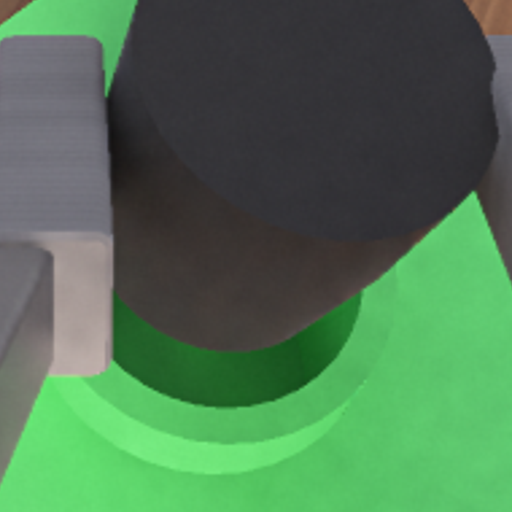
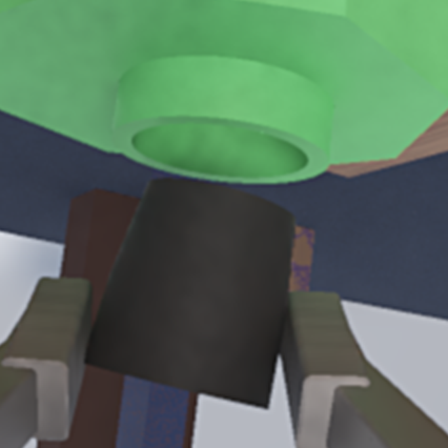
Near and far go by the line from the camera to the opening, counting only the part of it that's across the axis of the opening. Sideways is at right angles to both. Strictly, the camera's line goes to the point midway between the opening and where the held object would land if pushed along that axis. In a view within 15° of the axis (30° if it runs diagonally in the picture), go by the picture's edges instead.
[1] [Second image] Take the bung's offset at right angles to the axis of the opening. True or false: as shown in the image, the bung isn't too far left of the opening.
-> True
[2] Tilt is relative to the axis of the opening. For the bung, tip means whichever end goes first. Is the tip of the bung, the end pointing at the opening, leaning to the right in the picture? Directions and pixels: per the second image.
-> Yes
